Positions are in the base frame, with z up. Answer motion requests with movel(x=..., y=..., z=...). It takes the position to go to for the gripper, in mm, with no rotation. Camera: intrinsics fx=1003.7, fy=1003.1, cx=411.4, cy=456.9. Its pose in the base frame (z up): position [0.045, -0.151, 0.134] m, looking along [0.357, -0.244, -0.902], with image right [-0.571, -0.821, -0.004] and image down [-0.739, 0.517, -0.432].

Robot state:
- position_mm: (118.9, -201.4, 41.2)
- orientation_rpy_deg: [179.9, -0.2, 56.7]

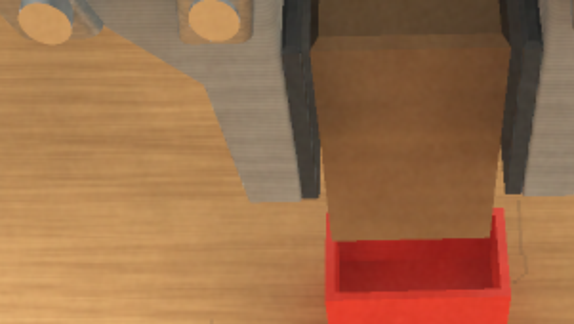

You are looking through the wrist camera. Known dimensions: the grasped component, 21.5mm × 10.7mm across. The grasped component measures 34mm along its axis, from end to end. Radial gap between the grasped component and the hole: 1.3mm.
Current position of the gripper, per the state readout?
(118.9, -201.4, 41.2)
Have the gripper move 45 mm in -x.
movel(x=73.9, y=-201.4, z=41.2)
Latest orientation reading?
[179.9, -0.2, 56.7]
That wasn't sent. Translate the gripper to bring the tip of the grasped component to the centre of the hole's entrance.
movel(x=118.4, y=-202.2, z=31.9)
